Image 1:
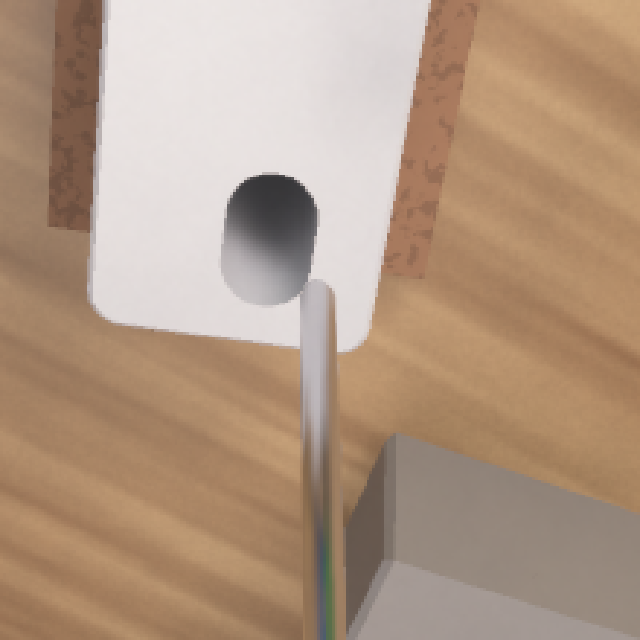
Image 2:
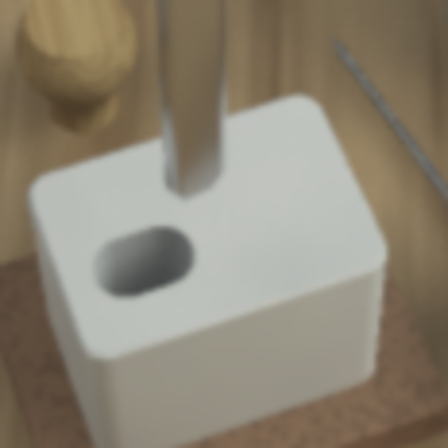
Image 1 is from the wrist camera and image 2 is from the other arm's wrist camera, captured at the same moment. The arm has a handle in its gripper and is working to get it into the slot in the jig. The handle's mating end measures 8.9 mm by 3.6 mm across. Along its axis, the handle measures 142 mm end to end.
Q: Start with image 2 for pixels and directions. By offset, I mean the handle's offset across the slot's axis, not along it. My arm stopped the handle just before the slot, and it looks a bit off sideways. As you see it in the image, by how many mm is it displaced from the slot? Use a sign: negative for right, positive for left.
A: -8 mm
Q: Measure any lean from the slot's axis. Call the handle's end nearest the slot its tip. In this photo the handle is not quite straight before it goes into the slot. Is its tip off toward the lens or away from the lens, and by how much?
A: Away from the lens, 3°
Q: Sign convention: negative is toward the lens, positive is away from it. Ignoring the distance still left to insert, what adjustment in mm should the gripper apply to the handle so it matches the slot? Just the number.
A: 3
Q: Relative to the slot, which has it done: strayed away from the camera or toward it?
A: toward
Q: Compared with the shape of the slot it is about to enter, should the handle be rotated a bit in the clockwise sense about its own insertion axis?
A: Yes
